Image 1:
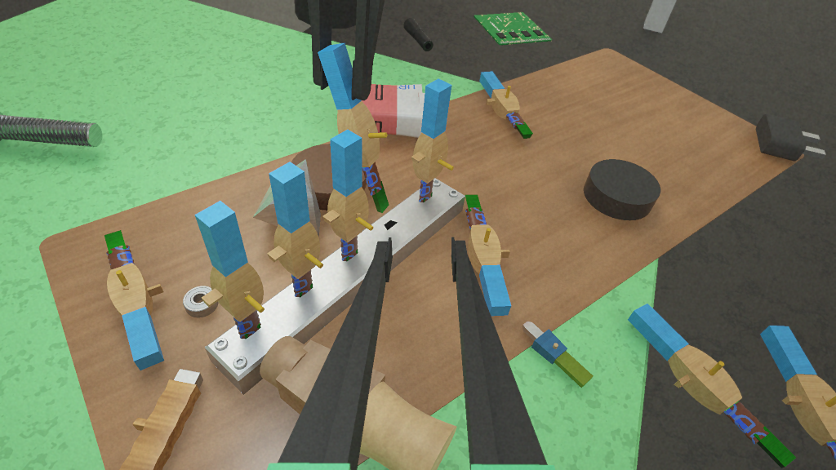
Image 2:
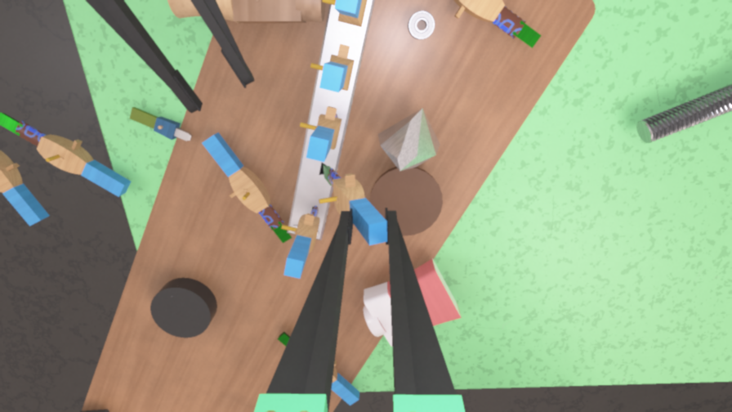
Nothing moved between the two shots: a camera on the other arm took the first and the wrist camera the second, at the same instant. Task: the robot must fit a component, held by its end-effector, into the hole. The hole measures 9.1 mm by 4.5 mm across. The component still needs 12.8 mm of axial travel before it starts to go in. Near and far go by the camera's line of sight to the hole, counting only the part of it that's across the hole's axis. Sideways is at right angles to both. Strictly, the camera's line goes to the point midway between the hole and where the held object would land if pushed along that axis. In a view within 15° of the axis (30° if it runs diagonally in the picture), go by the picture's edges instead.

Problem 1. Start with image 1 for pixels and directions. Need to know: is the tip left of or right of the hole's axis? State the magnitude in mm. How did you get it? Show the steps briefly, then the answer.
Tip at (382, 209), hole at (389, 224)
Gap along the axis ≈ 12.8 mm
Pushed straight in, it lands at (382, 225)
Its miss has a component of 7.9 px left
Scale that way ≈ 1.74 px/mm
Offset = 7.9 / 1.74 = 4.5 mm
=> 4.5 mm left

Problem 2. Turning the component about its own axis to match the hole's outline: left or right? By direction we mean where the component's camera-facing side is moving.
left

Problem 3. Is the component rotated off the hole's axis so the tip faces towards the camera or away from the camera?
towards

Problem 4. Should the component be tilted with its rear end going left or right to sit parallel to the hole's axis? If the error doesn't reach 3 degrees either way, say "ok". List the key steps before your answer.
Tip at (382, 209)
50 mm back along its center line: (356, 126)
If it were straight, that would be at (385, 134)
The difference has a component of 30.3 px left
At about 2.04 px/mm, that's 30.3 / 2.04 = 14.9 mm
Its rear end leans asin(14.9 / 50) = 17° that way, so its tip points right
=> right
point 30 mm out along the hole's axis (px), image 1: (392, 185)
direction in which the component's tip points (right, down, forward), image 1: [0.23, 0.81, 0.54]
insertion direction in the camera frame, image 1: [-0.08, 0.68, 0.72]
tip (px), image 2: (326, 170)
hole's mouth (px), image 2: (323, 169)
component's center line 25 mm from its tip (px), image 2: (337, 184)
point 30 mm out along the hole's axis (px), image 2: (317, 183)
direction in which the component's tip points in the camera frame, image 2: [-0.34, -0.39, 0.85]
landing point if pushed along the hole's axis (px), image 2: (328, 165)

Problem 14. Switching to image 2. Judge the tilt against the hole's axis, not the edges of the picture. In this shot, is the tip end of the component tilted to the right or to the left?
It's tilted to the left.

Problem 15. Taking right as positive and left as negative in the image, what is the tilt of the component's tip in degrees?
-21°
